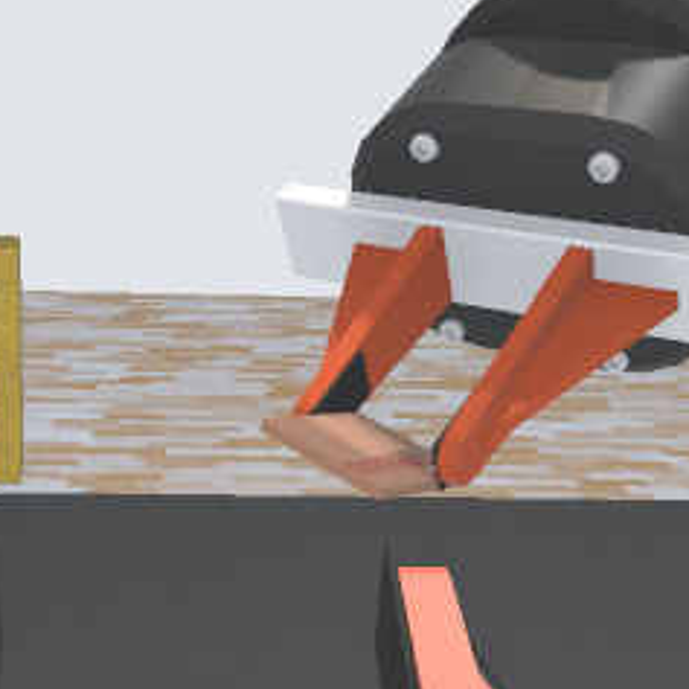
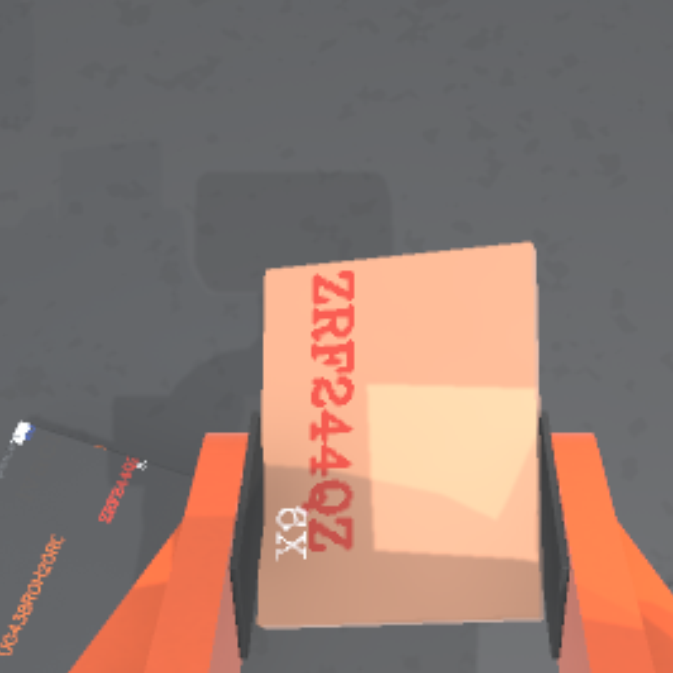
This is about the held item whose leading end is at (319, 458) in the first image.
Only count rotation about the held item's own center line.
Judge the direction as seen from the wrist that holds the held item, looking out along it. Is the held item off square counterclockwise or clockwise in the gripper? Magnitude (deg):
Counterclockwise, 15 degrees
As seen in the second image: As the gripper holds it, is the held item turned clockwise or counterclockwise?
Counterclockwise
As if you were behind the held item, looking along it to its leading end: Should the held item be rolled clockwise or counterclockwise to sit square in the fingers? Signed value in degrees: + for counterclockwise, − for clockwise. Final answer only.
-15
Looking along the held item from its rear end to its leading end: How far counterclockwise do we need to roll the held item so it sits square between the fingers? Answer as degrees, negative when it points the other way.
-15
